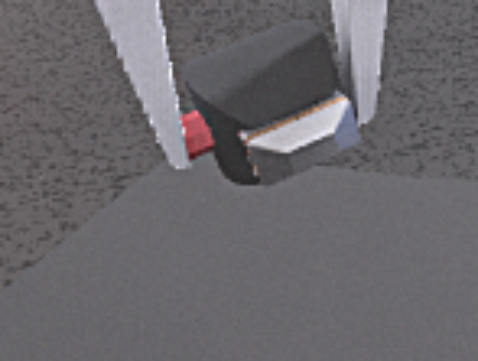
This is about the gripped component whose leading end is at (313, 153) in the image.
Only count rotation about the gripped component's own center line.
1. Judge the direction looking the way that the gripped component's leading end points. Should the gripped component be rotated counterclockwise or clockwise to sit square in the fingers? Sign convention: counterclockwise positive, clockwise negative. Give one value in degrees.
+9.8
